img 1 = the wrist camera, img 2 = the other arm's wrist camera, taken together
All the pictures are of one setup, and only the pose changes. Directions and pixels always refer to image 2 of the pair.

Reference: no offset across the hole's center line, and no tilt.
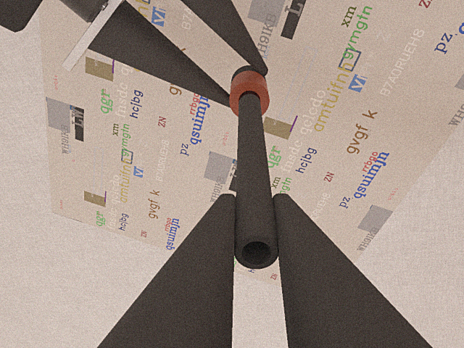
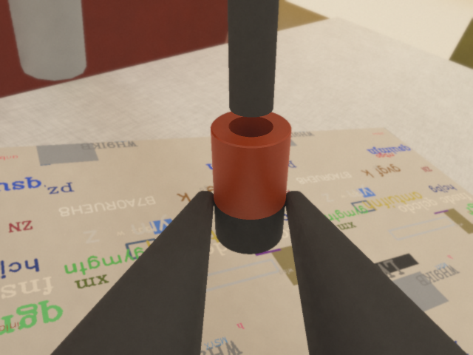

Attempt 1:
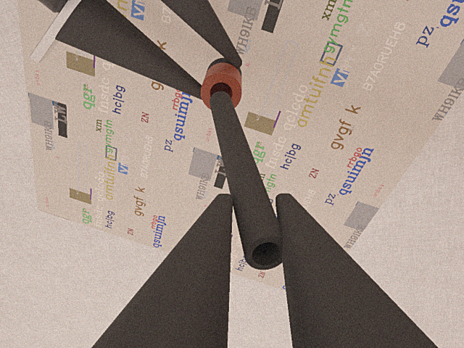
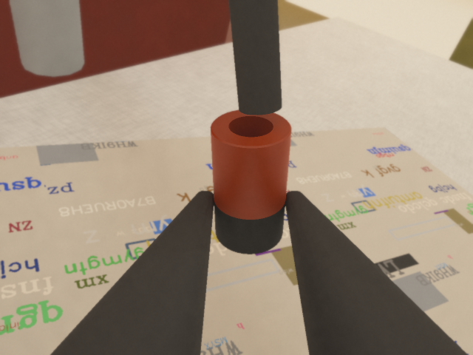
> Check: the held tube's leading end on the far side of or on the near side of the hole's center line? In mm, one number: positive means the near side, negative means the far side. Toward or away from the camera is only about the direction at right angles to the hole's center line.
-2.3
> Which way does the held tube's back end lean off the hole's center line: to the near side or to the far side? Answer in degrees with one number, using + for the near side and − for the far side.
-7
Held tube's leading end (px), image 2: (260, 107)
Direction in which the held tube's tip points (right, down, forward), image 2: [0.09, 0.88, 0.47]

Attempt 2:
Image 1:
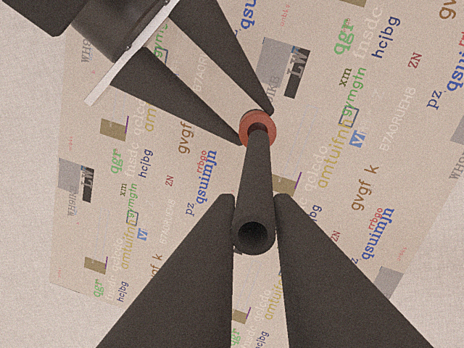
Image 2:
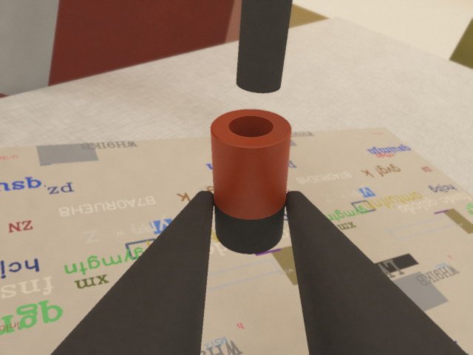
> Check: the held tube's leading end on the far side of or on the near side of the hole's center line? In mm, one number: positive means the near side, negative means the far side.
-2.2
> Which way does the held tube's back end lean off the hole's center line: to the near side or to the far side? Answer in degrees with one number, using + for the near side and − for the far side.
0
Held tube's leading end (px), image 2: (258, 84)
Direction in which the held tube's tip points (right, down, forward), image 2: [-0.07, 0.81, 0.58]

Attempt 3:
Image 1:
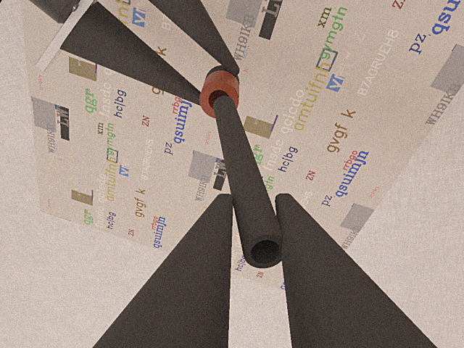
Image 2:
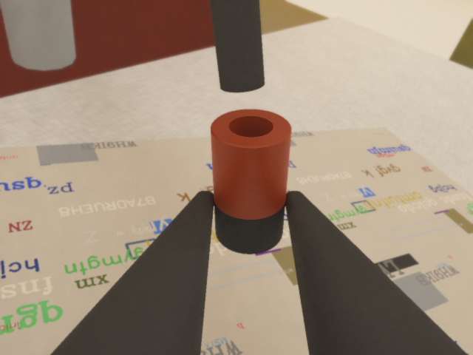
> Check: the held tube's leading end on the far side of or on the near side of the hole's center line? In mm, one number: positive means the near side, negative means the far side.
-2.3
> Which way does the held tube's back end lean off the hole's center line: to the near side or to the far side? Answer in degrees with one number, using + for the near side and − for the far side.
-5
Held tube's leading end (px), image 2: (242, 85)
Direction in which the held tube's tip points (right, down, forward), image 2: [0.10, 0.86, 0.50]

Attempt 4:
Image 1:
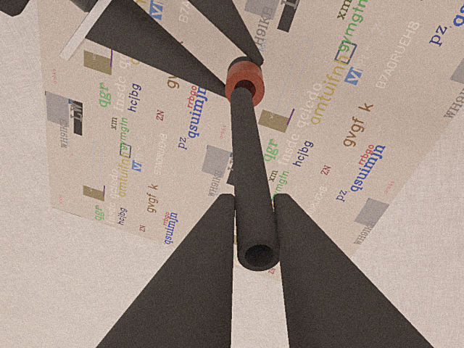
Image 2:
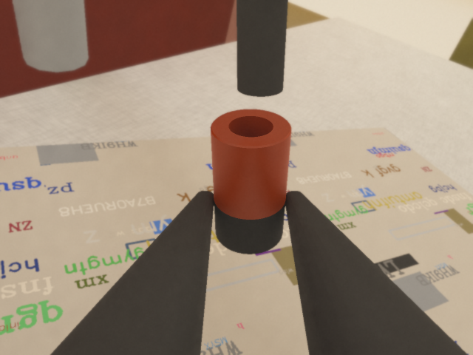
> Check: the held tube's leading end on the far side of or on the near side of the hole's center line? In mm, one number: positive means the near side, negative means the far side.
+0.8
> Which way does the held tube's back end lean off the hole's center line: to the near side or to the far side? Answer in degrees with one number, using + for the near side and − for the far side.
-3
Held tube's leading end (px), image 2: (260, 88)
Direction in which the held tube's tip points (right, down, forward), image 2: [0.00, 0.85, 0.53]

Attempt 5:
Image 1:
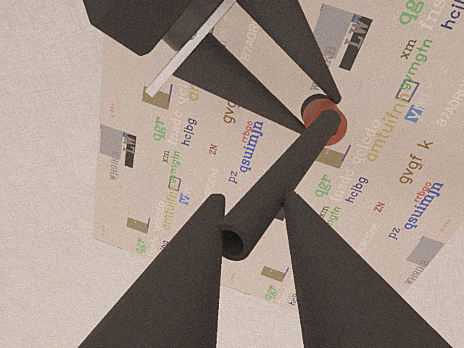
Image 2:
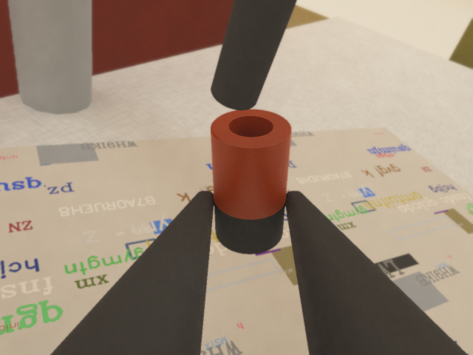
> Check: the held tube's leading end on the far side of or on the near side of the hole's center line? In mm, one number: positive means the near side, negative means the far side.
+6.6
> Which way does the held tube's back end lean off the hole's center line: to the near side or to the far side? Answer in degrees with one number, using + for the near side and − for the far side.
+15
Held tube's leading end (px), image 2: (234, 93)
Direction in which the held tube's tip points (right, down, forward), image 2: [-0.26, 0.61, 0.74]
